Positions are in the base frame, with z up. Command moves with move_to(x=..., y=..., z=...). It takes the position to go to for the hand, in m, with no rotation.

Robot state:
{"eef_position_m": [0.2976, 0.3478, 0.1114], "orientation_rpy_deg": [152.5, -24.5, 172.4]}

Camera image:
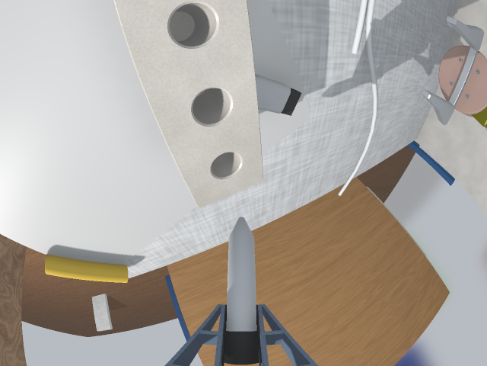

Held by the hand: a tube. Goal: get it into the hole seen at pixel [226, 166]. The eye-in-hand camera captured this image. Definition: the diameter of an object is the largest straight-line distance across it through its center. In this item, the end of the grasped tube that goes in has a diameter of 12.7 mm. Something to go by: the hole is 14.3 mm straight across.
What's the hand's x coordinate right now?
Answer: 0.2976
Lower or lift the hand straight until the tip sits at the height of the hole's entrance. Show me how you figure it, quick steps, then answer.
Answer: Now at [0.2976, 0.3478, 0.1114]
Move by [0.0000, 0.0000, -0.0105]
x: 0.2976 + 0.0000 = 0.2976
y: 0.3478 + 0.0000 = 0.3478
z: 0.1114 - 0.0105 = 0.1009
Answer: move_to(x=0.2976, y=0.3478, z=0.1009)
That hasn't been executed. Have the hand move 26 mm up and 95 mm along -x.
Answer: move_to(x=0.2026, y=0.3478, z=0.1374)
